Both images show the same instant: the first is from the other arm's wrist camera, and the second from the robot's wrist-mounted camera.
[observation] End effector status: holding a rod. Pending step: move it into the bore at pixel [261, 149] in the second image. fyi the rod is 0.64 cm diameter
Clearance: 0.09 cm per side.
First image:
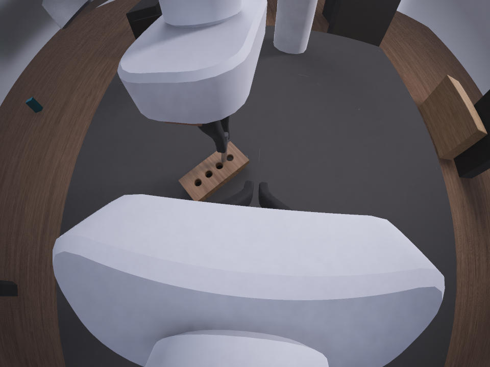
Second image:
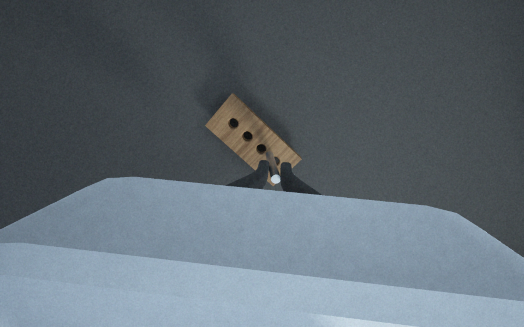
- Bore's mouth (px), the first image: (219,165)
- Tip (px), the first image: (223,160)
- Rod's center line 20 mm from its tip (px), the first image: (224,149)
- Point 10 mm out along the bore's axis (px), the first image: (218,161)
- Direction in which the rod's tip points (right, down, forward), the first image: [-0.11, 0.47, 0.88]
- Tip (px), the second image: (269,154)
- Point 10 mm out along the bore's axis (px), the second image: (259,152)
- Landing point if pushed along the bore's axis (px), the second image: (269,154)
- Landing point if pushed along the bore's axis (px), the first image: (223,160)
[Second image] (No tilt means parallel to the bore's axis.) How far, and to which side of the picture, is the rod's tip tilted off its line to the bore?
9° to the left
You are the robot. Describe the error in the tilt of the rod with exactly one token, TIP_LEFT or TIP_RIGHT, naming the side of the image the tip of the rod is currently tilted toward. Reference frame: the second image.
TIP_LEFT
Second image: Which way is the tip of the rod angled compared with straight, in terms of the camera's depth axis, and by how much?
Toward the camera, 3°
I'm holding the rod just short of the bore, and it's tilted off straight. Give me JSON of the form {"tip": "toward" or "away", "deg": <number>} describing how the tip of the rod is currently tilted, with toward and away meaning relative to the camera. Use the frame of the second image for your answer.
{"tip": "toward", "deg": 3}
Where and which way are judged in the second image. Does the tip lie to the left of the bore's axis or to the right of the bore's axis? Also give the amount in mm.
7.7 mm right
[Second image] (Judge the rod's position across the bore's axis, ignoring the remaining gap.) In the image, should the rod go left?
Yes
